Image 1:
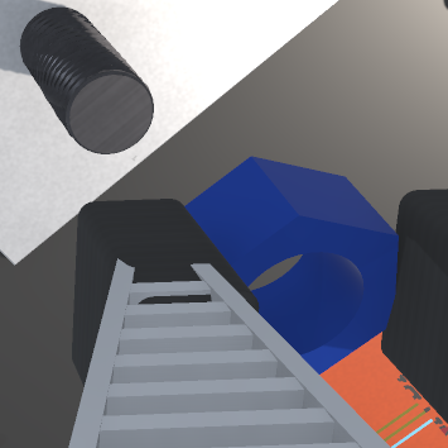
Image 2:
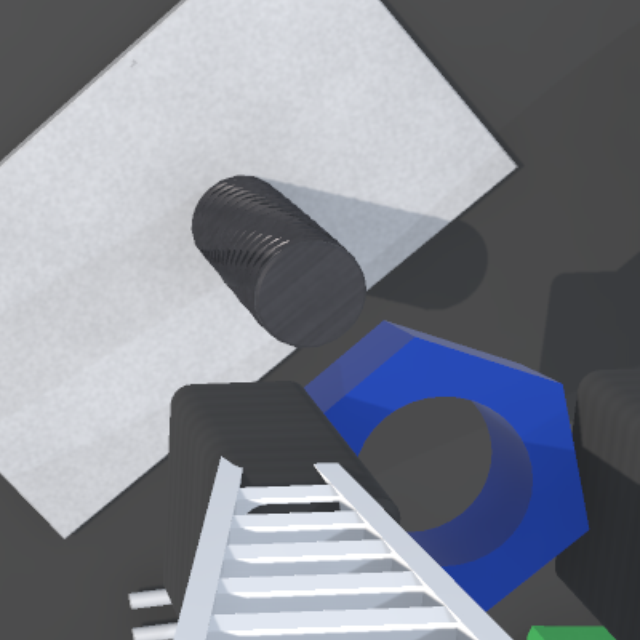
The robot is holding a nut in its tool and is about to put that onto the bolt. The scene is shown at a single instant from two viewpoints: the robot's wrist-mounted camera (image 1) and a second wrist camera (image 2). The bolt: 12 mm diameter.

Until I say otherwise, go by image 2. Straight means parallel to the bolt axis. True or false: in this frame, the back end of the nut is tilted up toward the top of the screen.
True
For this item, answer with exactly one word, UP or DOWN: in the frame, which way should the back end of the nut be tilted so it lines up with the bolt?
DOWN
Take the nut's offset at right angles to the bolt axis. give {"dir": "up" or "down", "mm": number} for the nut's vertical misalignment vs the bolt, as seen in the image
{"dir": "down", "mm": 1}
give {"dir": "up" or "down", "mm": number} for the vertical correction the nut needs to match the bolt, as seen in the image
{"dir": "up", "mm": 1}
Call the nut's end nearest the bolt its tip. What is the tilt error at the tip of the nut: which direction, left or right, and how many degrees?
Right, 6°
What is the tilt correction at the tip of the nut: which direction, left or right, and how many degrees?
Left, 6°
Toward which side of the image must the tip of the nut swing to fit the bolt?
Left
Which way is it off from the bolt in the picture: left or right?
Left
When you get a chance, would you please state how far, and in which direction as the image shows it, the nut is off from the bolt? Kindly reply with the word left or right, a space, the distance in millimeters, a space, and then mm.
left 4 mm
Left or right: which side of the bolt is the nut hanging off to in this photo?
left
